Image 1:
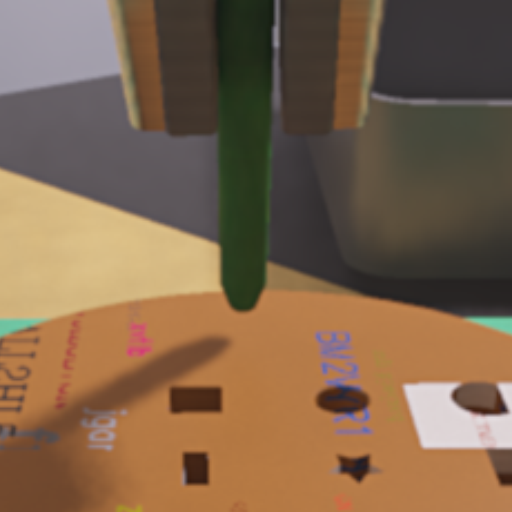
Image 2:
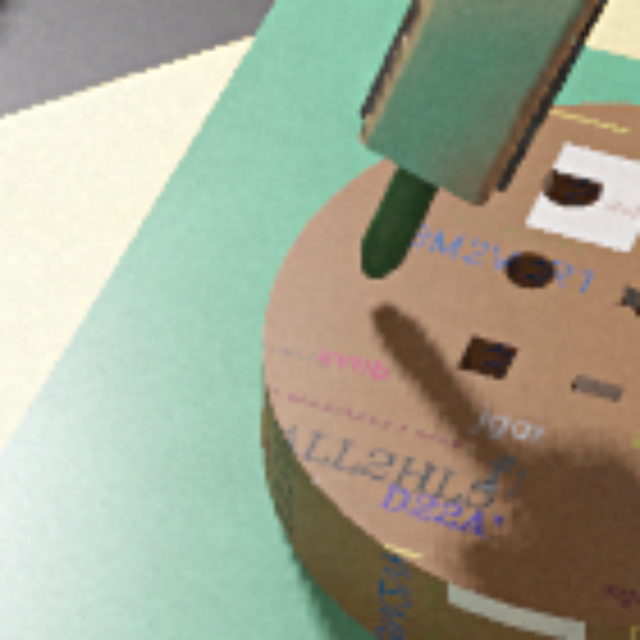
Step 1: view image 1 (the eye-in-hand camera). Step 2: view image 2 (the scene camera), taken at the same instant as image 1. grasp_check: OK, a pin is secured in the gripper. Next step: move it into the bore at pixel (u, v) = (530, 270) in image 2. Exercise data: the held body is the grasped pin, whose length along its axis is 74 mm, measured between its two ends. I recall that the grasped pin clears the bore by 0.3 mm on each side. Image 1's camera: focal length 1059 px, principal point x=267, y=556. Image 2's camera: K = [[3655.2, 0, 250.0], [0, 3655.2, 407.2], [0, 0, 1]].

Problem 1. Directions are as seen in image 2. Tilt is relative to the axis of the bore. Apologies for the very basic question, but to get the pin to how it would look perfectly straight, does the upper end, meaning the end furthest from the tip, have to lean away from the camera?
Yes
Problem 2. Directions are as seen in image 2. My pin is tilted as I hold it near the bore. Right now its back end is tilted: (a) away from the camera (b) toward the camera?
b
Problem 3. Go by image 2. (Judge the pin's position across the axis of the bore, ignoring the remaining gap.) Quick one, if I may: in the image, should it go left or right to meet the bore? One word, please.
right
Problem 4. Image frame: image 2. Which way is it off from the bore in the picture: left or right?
Left
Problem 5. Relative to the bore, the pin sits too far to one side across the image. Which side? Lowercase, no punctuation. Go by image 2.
left
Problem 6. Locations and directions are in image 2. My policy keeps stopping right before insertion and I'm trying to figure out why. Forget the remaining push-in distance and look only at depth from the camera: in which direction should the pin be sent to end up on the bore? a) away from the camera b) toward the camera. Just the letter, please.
a
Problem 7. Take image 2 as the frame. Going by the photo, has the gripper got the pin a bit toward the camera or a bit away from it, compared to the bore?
A bit toward the camera, 6.4 mm.
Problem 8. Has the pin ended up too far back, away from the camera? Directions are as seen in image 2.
No
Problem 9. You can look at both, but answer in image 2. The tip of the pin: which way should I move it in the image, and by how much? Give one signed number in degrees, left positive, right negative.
-16.0°
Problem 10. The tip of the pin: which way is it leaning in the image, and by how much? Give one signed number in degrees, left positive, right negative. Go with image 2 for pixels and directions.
16.0°
